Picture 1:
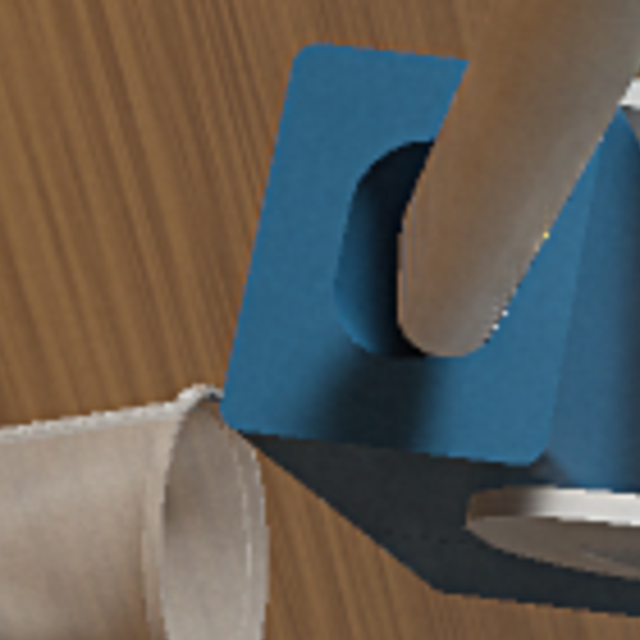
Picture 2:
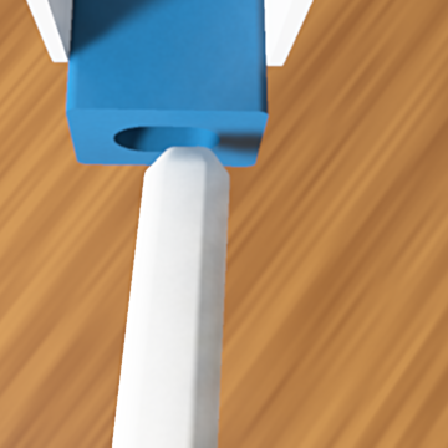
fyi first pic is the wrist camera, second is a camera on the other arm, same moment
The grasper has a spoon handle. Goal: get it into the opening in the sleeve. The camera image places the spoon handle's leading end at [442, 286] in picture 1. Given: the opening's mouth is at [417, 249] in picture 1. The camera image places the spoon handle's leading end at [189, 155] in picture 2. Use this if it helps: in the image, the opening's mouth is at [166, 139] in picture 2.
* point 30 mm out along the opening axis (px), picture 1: [308, 119]
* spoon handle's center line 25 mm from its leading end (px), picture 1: [495, 177]
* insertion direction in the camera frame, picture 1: [0.05, 0.34, 0.94]
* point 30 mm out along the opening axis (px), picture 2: [163, 349]
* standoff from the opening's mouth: 3.6 mm
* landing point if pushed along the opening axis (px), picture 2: [189, 132]
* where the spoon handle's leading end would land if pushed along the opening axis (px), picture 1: [453, 299]
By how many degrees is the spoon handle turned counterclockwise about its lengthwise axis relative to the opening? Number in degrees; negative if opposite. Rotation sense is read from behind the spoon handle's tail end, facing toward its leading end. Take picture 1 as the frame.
8
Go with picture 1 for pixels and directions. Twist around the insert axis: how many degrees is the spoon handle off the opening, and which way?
8°, counterclockwise
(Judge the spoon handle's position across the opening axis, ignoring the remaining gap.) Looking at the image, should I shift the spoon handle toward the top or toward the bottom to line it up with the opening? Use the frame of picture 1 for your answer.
Shift it toward the top of the image.
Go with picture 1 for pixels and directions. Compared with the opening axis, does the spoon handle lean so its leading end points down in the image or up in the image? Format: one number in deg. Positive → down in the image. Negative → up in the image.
1
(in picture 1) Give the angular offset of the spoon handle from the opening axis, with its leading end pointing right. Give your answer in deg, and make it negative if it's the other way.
-19
